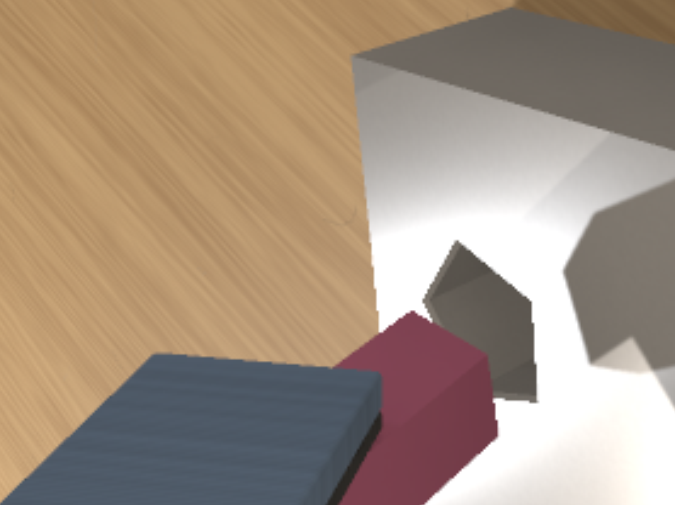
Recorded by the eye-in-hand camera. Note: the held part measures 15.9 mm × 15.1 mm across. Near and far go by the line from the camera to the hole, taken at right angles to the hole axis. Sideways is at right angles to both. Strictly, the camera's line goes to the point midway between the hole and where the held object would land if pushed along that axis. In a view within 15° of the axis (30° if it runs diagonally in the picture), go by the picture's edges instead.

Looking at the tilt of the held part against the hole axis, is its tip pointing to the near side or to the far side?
far side
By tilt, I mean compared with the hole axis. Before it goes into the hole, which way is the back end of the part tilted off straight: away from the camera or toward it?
The back end is tilted 7° toward the camera.
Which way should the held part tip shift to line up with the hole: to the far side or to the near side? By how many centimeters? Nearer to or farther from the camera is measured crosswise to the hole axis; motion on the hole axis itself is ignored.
far side, 0.33 cm
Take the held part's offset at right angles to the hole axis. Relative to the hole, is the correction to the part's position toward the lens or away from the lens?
Away from the lens
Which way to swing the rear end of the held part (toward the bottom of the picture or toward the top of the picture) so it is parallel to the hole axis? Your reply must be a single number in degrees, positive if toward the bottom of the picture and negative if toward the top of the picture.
-9
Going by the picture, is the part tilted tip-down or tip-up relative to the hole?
tip-up
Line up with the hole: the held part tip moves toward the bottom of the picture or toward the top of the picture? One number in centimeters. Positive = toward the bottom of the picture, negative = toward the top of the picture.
-0.30
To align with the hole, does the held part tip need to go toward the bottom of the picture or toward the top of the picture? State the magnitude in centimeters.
up, 0.30 cm
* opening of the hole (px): (482, 328)
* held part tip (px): (441, 380)
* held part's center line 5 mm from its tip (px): (411, 405)
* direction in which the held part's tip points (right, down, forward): [0.55, -0.38, 0.74]
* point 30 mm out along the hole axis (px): (251, 443)
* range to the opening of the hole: 15.4 cm
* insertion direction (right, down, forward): [0.70, -0.28, 0.66]
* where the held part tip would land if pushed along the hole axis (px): (509, 345)
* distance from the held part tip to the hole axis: 0.45 cm
